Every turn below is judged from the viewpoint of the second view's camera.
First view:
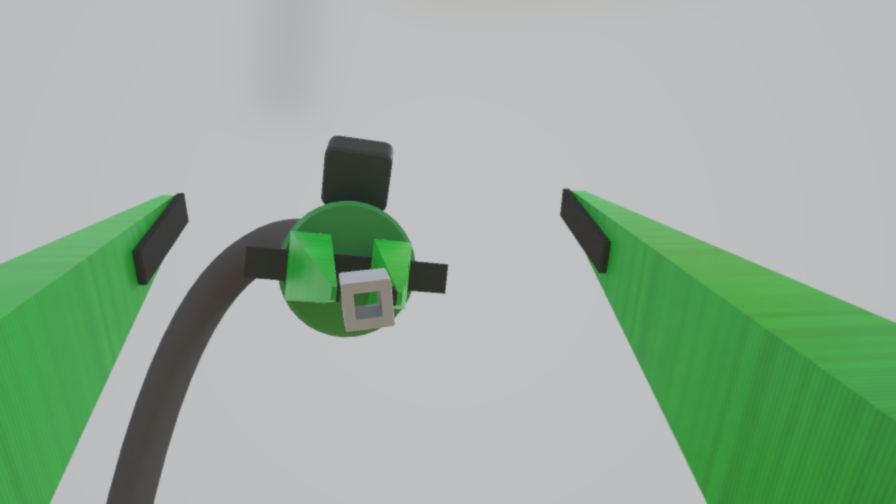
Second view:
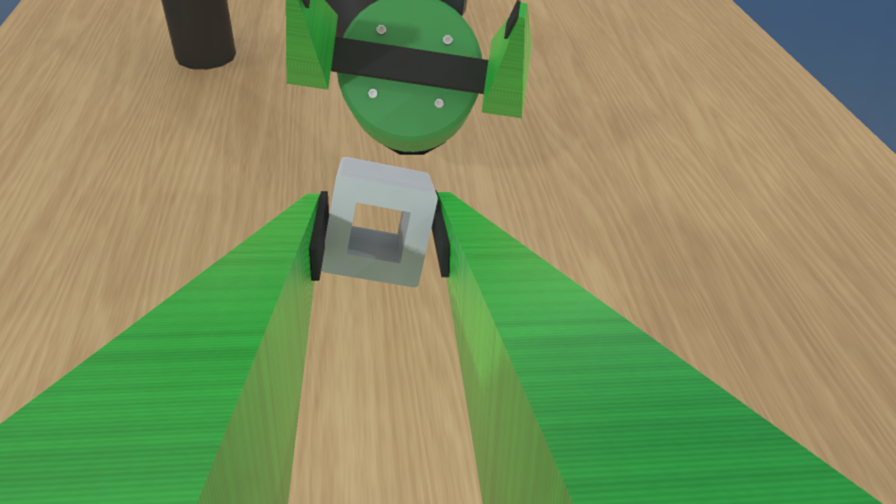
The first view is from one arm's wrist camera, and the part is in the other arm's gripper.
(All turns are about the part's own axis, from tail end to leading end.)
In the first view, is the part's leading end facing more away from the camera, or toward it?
Toward

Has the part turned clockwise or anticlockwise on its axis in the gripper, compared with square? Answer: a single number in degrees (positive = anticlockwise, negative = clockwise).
-11.7
